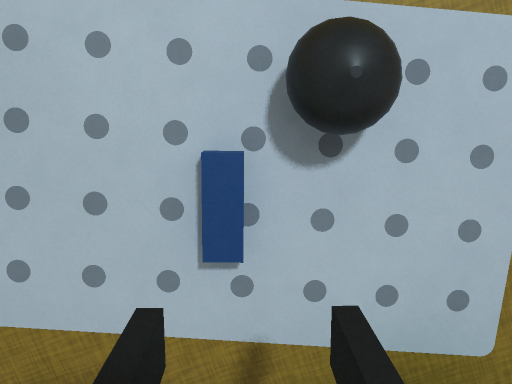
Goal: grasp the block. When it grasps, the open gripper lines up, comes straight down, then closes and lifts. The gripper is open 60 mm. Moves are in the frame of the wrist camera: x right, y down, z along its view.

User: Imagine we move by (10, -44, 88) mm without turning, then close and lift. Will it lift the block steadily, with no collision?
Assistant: No.
